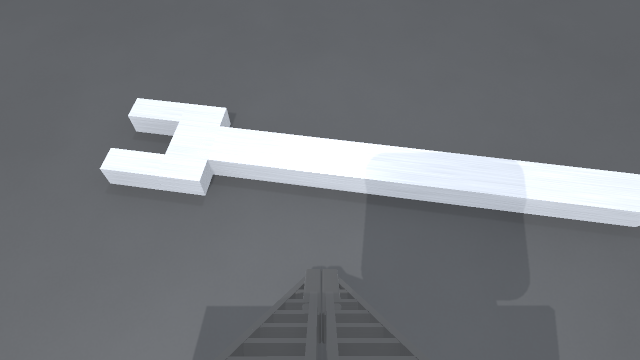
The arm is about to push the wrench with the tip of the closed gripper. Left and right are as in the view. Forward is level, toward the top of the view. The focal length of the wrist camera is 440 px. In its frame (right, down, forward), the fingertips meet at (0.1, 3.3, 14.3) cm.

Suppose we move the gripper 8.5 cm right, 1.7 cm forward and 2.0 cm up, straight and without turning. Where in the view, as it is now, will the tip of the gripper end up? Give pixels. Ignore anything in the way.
(596, 202)

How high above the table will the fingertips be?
2.5 cm

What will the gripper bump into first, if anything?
Nothing
